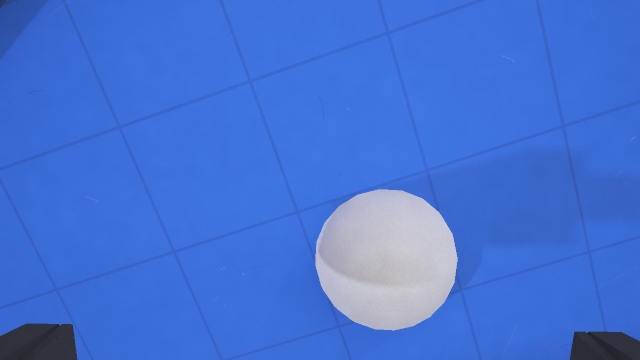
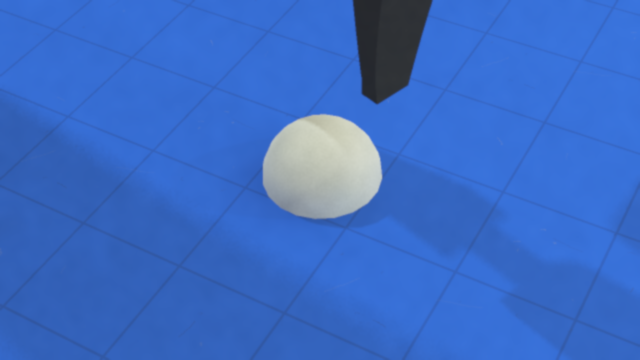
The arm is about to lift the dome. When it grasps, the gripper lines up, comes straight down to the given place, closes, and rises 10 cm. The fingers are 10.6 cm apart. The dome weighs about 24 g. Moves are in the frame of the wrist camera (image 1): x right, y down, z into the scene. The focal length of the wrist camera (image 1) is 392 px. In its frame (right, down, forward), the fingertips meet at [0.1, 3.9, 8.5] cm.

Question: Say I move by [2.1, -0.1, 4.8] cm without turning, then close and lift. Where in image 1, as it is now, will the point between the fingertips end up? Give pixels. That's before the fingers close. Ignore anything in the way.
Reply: [382, 291]

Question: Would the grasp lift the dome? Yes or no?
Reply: No

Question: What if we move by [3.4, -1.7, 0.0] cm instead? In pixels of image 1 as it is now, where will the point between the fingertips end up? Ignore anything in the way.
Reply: [479, 280]

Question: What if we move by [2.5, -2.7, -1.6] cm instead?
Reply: [465, 247]
